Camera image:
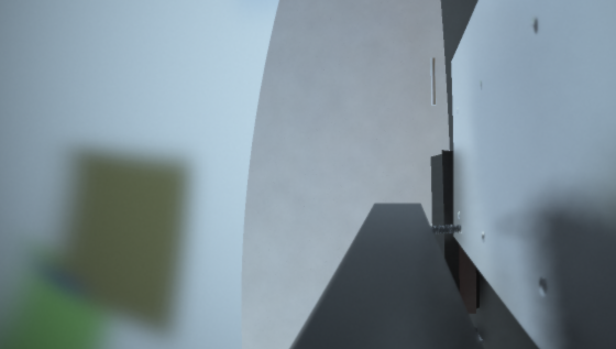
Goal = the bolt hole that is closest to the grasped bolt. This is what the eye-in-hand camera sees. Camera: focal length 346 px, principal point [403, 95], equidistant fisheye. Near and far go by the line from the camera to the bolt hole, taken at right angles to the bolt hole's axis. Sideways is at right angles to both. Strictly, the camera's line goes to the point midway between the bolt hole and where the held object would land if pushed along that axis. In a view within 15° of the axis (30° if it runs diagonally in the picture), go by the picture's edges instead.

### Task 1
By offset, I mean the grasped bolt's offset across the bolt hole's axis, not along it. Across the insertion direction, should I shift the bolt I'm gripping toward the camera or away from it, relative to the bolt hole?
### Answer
I should shift it toward the camera.
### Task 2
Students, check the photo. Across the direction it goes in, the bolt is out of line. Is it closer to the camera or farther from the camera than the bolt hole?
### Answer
Farther
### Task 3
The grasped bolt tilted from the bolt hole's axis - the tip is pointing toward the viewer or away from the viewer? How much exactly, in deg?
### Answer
Unclear from this view: somewhere between 5 degrees toward and 25 degrees away. I'd look again from closer, or from another side.
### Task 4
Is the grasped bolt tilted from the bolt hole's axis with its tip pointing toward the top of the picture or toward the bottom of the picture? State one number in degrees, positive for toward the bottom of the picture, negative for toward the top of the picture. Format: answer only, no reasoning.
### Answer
0
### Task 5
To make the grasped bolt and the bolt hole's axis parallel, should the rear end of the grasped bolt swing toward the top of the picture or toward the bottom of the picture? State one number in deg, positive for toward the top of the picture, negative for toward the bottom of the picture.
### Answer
0
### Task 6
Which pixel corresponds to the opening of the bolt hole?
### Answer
[483, 236]
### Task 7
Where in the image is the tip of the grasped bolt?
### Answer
[461, 228]
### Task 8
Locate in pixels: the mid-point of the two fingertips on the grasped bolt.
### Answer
[397, 221]
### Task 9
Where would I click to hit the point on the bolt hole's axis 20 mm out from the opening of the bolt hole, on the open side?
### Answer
[424, 239]
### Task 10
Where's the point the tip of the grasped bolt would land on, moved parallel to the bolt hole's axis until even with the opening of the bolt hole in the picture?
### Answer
[480, 227]
